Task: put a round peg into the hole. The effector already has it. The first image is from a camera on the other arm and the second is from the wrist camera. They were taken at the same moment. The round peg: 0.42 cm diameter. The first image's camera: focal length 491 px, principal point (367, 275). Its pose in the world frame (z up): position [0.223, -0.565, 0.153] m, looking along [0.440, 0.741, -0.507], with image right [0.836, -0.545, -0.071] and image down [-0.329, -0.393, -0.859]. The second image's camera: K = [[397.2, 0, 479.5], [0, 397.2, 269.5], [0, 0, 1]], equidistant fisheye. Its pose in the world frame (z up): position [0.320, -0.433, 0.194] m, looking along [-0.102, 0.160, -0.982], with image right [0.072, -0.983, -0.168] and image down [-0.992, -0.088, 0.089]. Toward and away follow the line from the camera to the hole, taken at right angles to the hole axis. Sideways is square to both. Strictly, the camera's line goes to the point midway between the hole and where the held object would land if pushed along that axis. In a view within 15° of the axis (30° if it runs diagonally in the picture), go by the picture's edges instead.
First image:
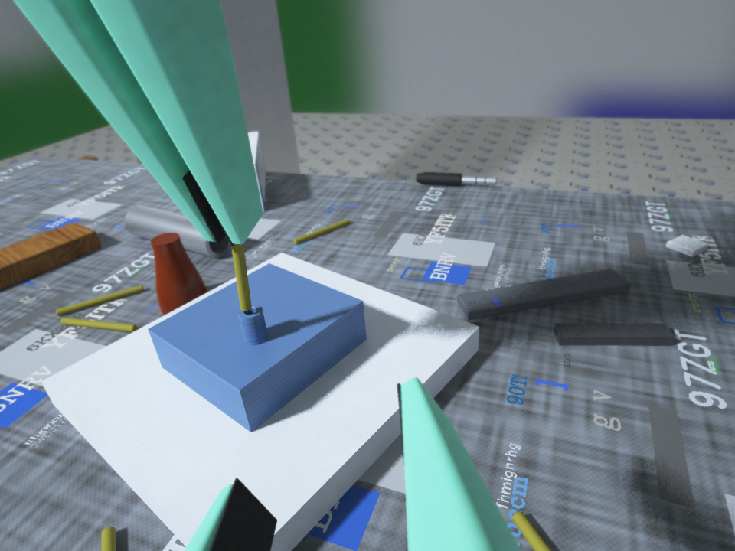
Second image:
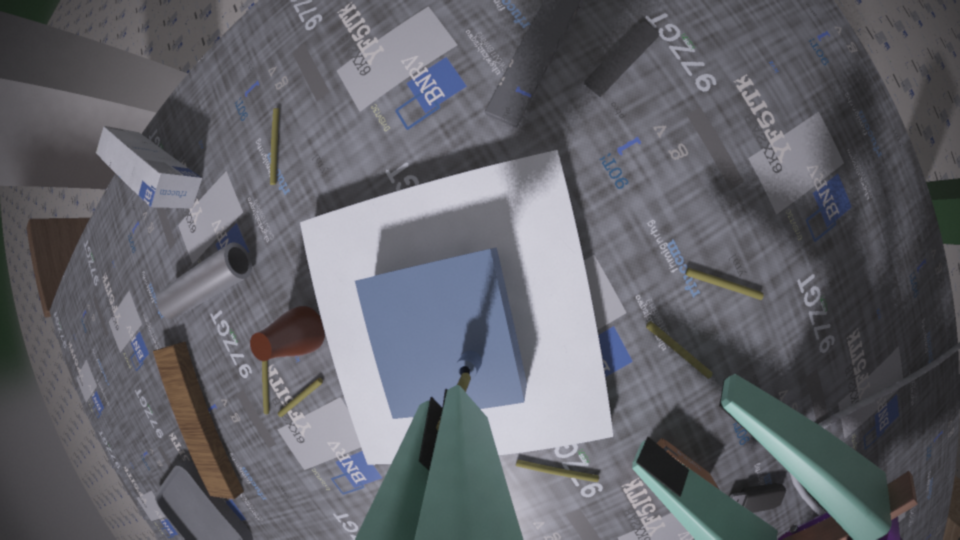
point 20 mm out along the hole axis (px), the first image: (239, 266)
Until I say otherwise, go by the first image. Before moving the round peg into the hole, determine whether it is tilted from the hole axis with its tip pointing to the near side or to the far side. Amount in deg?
3 degrees to the far side
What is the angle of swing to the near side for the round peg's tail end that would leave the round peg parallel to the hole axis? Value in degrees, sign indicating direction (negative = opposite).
-3
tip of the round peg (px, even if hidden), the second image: (465, 377)
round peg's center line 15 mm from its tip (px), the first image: (241, 275)
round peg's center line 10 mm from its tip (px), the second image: (462, 385)
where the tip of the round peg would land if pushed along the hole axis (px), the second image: (467, 375)
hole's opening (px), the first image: (250, 310)
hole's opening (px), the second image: (464, 371)
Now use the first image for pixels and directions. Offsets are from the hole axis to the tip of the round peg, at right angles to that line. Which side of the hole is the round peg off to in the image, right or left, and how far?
Left, 1.3 mm
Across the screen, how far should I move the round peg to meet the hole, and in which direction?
1.3 mm to the right
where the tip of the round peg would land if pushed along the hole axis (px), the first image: (247, 313)
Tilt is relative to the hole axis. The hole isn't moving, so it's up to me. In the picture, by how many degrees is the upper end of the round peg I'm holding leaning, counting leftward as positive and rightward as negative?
-4°
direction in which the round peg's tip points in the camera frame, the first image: [-0.02, 0.85, 0.53]
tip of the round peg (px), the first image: (246, 308)
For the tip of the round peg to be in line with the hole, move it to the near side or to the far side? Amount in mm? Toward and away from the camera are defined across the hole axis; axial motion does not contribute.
1.4 mm to the far side
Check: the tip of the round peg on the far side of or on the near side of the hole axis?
near side
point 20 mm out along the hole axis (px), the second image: (452, 390)
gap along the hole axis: 2.4 mm
